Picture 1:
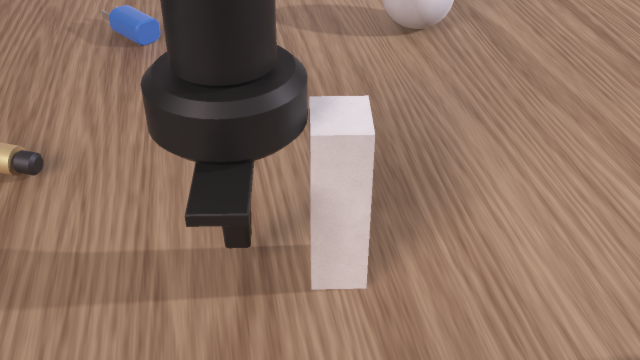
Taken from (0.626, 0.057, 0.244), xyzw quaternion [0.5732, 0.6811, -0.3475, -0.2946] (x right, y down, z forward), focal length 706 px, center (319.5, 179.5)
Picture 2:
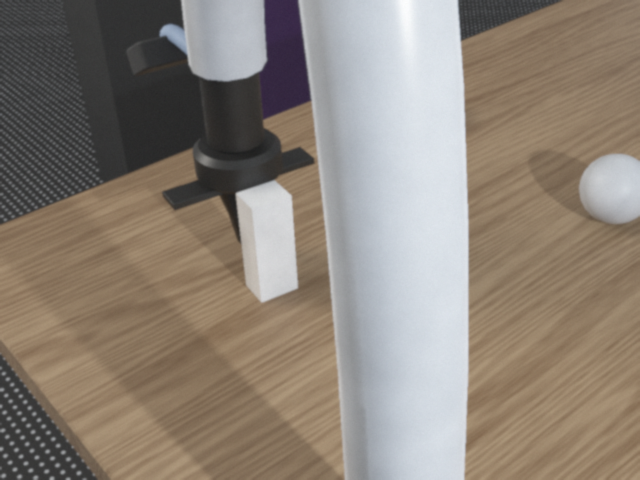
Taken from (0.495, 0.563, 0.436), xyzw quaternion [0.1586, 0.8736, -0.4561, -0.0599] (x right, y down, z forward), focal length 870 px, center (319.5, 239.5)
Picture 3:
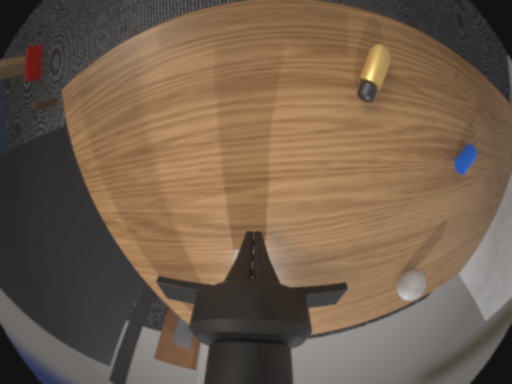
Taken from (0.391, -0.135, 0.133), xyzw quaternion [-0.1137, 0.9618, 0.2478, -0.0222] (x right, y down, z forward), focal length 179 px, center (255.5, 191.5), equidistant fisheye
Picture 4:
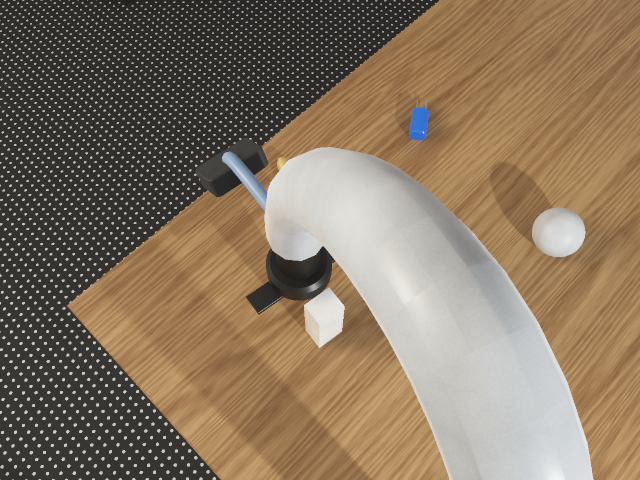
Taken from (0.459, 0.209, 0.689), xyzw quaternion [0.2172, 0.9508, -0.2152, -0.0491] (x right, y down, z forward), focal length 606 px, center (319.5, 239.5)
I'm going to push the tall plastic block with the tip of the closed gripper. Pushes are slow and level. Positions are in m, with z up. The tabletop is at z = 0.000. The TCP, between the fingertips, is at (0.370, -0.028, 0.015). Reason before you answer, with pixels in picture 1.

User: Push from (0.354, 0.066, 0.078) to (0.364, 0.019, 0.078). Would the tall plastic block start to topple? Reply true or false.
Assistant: Center of mass: (338, 196)
Path: (443, 132) to (335, 133)
The push is 0.078 m up, and the edge of the base is 0.013 m past the center of mass.
Tipping takes table friction over about 0.2, and most tables have more.
Answer: true
